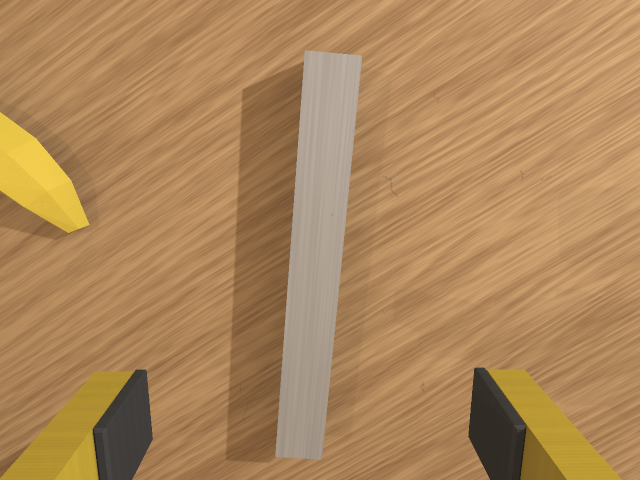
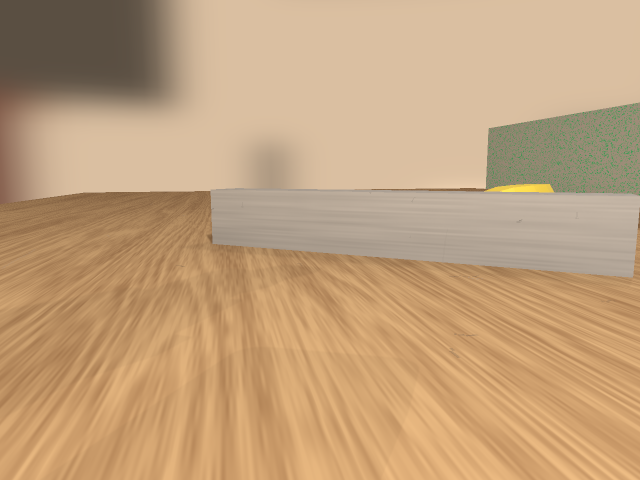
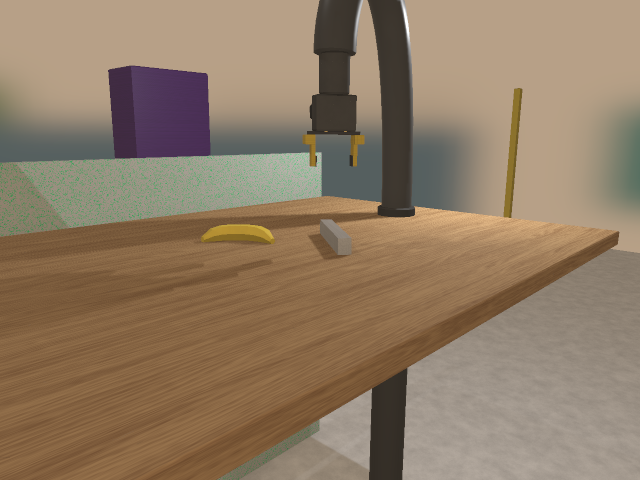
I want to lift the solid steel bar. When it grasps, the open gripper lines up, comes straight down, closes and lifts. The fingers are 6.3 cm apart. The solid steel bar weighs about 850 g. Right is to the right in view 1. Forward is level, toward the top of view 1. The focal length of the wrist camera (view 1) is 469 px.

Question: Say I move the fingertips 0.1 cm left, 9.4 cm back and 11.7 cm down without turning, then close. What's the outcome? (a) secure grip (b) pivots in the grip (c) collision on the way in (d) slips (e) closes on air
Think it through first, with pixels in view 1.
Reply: Open fingertips: [244, 437] and [373, 436]
Their height above the table: 1.8 cm
Way in: clear.
The fingers overlap it by 0.9 cm from their tips.
Width at the pads: 2.2 cm
Once gripped, the pads press on it head-on.
Weight: about 850 g
Center of mass: [314, 267], 8.5 cm horizontally from the middle of where it's gripped
That's more twist than the pads can resist.
Answer: b
